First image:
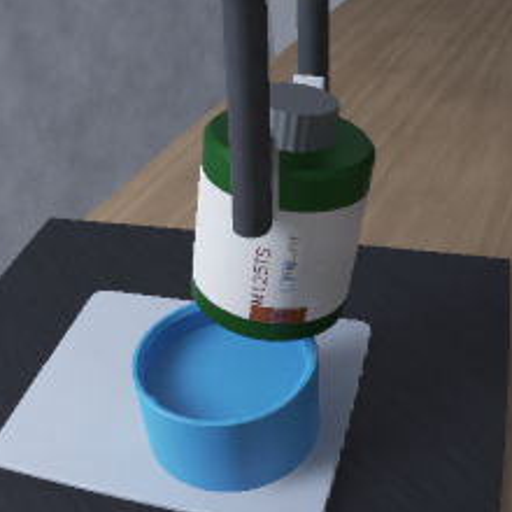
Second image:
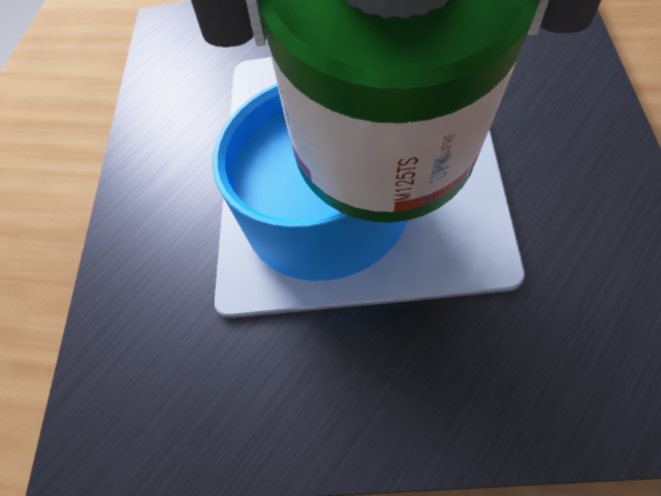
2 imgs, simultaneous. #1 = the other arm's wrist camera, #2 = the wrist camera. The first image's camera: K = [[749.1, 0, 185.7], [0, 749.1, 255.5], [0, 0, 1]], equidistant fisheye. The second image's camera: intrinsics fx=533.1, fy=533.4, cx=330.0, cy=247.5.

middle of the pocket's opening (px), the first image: [223, 354]
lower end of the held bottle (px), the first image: [267, 296]
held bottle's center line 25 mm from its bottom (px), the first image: [276, 236]
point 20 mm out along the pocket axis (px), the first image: [217, 309]
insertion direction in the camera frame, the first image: [0.14, 0.81, 0.57]
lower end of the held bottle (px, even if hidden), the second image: [384, 141]
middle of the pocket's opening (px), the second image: [307, 143]
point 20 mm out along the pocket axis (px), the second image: [293, 97]
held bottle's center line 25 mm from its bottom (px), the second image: [388, 88]
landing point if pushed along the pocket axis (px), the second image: [386, 156]
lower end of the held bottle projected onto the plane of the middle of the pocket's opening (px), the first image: [269, 311]

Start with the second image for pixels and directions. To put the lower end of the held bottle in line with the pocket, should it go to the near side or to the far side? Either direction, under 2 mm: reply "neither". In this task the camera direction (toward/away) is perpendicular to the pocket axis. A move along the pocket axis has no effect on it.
far side

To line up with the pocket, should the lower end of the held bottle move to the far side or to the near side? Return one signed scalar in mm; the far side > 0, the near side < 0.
+12.0

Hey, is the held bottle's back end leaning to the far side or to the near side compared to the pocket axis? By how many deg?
10 deg to the near side

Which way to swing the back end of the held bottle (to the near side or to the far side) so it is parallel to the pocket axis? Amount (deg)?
10 deg to the far side
